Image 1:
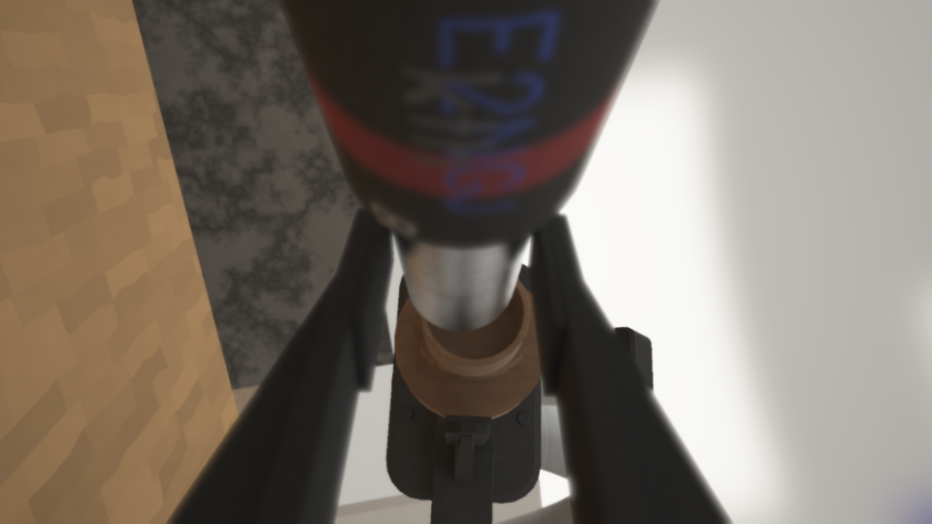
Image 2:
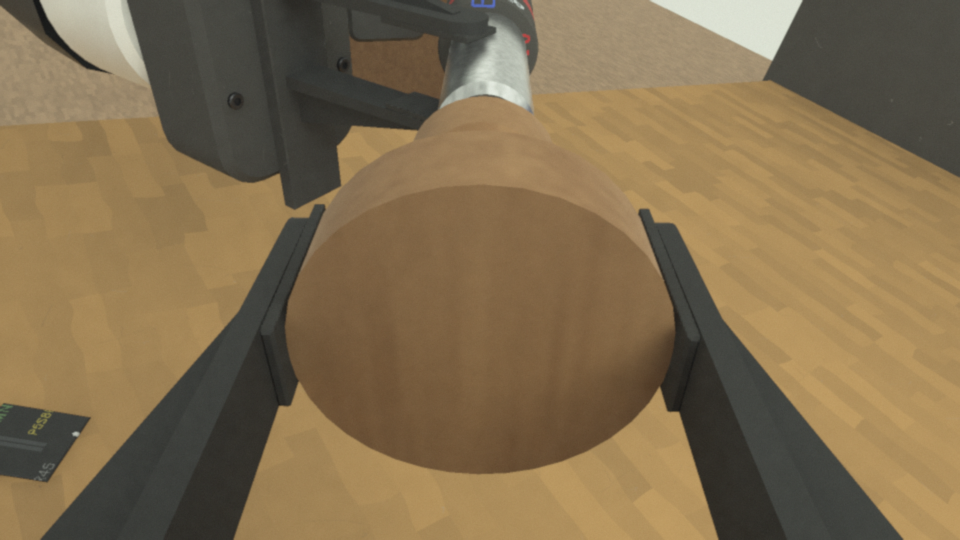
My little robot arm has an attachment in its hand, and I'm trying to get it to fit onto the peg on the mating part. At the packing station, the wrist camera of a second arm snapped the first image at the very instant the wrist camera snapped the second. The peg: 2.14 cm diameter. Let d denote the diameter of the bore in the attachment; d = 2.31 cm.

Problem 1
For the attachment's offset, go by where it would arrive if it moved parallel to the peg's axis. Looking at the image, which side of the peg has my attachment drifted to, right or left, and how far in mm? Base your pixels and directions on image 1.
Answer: Right, 3.7 mm
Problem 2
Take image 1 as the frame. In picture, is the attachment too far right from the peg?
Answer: Yes
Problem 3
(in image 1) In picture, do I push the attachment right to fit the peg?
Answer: No
